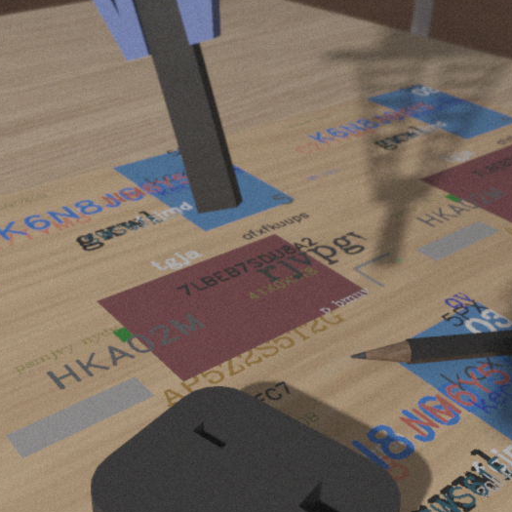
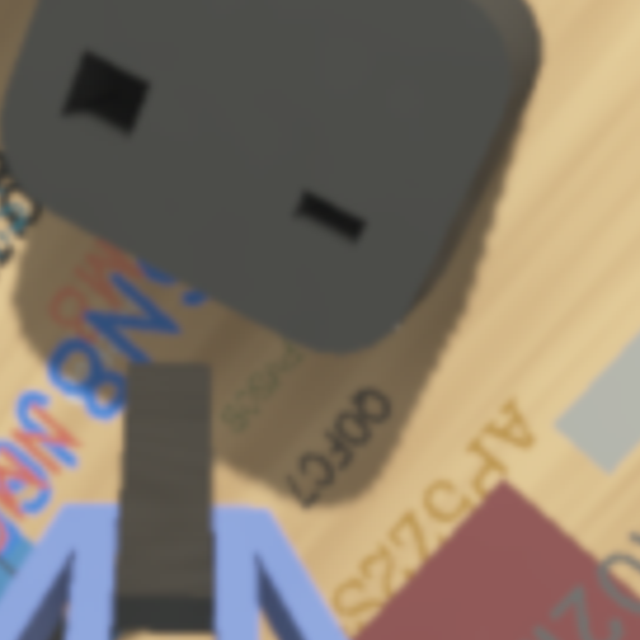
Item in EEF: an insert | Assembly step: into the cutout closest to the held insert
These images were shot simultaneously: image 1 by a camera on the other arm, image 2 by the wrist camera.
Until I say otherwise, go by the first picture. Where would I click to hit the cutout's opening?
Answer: (212, 434)
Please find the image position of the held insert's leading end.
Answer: (220, 207)
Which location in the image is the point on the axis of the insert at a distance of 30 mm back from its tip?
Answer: (177, 57)
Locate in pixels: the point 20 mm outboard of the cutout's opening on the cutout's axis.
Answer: (213, 368)
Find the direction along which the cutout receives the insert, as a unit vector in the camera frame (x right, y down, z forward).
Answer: [-0.04, 0.85, 0.52]
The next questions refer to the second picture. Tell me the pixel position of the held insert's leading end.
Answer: (168, 379)
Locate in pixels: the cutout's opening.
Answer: (329, 219)
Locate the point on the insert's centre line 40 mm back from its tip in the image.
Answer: (164, 582)
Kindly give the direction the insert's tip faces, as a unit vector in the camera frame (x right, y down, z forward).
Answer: [-0.01, -0.54, 0.84]
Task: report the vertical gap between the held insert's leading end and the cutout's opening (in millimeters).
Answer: 58.6 mm
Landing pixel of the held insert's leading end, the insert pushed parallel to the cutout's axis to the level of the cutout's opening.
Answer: (329, 245)
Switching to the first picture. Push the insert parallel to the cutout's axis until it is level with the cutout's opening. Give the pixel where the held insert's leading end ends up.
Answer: (216, 425)
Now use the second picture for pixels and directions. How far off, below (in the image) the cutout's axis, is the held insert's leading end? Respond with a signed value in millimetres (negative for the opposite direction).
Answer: +3.3
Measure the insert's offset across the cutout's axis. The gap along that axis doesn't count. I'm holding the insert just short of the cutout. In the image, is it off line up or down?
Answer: down
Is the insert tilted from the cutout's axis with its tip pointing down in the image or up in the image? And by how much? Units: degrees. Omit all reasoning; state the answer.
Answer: up, 7.7 degrees
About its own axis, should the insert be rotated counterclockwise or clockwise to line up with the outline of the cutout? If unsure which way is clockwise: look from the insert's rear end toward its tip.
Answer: clockwise
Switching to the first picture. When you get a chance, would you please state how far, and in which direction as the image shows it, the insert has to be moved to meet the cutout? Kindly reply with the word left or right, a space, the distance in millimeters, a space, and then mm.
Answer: left 0.8 mm
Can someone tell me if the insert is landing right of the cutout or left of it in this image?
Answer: It's landing right of it.
